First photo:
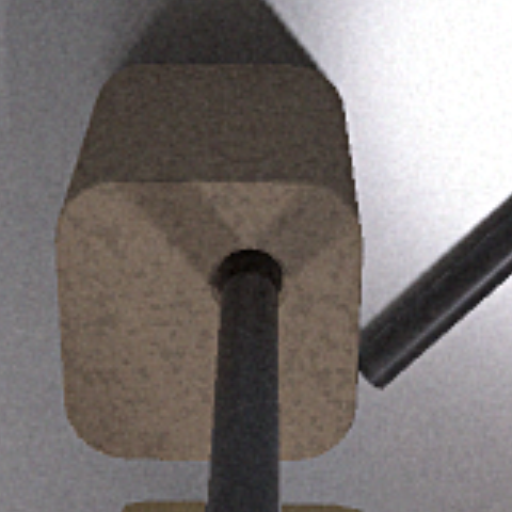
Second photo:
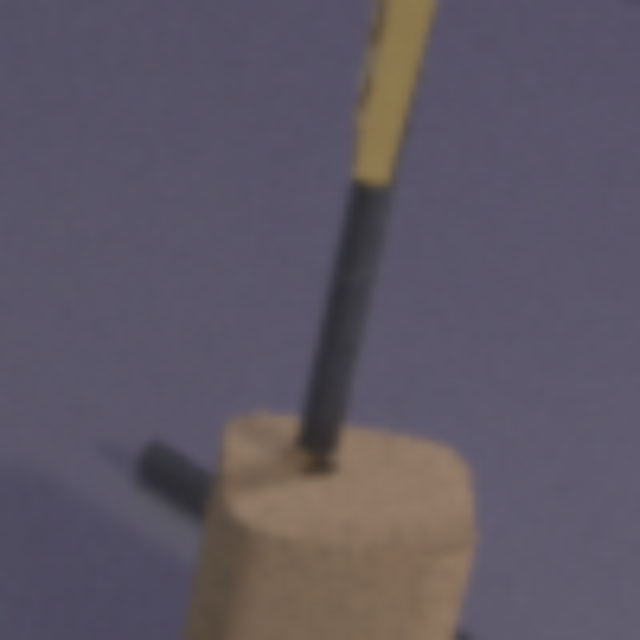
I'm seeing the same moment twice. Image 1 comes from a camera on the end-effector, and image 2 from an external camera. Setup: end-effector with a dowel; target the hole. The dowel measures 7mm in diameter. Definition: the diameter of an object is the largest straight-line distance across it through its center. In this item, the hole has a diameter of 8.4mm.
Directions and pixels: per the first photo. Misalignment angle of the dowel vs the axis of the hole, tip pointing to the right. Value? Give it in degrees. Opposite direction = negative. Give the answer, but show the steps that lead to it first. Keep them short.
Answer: Tip at x=249, y=298
30 mm back along its center line: x=245, y=425
If it were straight, that would be at x=245, y=425
The difference has a component of 0.0 px to the right
At about 9.65 px/mm, that's 0.0 / 9.65 = 0.0 mm
Its rear end leans asin(0.0 / 30) = 0° that way
Answer: 0

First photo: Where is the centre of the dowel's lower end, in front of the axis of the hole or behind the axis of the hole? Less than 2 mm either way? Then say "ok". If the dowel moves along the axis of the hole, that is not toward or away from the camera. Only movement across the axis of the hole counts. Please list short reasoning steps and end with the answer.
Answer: The first photo: tip at x=249, y=298, hole at x=249, y=282
The second photo: tip at x=316, y=445, hole at x=308, y=461
Let g be the gap along the axis, d the offset away from the first photo's camera, and s the offset to the right in the first photo
s ≈ 0.0 mm
In the first photo it looks 2.0 mm out along the axis: 0.43 g + 0.9 d = 2.0
In the second photo it looks 2.8 mm out along the axis: 0.88 g + 0.05 d + 0.48 s = 2.8
Solving: g = 3.1 mm, d = 0.7 mm
Answer: ok

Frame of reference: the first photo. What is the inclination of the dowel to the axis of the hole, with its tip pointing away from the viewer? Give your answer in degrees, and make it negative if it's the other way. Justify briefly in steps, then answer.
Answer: If it were straight, the dowel would be seen about 26° from end-on
It's seen about 26° from end-on
Its rear end leans 26 - 26 = 0°
Answer: 0
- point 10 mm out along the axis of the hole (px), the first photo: x=248, y=319
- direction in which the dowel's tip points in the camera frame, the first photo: [0.01, -0.44, 0.90]
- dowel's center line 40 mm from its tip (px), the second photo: x=366, y=218
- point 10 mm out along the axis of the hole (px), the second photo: x=320, y=406
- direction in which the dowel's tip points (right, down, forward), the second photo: [-0.14, 0.87, 0.46]
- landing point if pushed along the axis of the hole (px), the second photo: x=313, y=462
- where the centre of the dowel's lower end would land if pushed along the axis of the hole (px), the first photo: x=249, y=287
